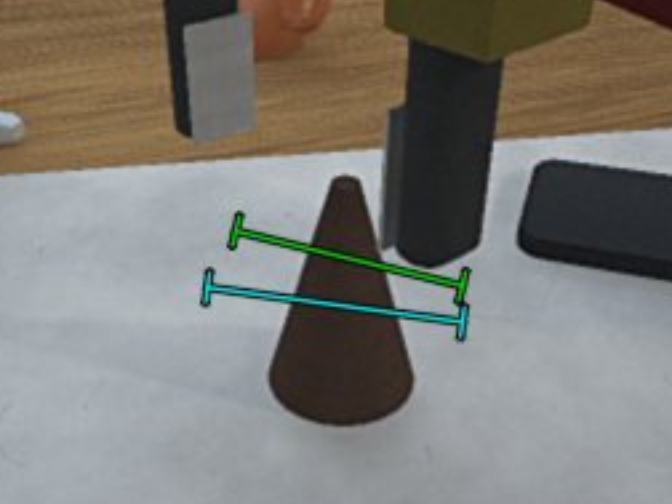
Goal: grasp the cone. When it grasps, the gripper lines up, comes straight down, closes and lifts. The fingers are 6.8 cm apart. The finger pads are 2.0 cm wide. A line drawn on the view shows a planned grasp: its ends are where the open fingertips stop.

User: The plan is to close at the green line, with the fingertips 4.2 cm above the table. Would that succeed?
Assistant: Yes.
